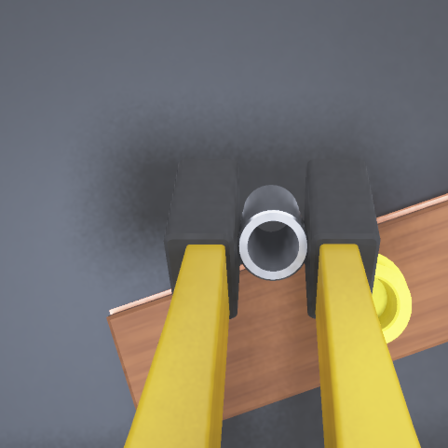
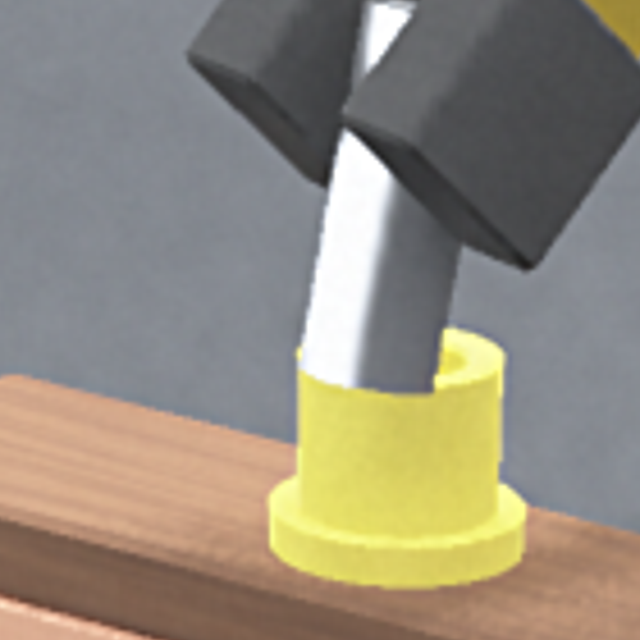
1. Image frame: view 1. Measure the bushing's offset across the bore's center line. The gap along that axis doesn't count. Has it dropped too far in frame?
No

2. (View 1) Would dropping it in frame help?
Yes

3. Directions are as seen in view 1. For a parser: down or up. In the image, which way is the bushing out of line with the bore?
up

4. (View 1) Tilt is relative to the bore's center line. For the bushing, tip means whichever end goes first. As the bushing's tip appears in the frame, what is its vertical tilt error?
Tip tilted up

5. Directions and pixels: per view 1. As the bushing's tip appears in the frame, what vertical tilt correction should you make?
Tip tilted down

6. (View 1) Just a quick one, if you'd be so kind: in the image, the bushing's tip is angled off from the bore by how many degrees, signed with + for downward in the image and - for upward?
-12°

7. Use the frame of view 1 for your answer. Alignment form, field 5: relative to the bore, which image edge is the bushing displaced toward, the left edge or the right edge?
Left edge

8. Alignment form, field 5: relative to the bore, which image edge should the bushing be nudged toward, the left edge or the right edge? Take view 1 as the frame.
Right edge
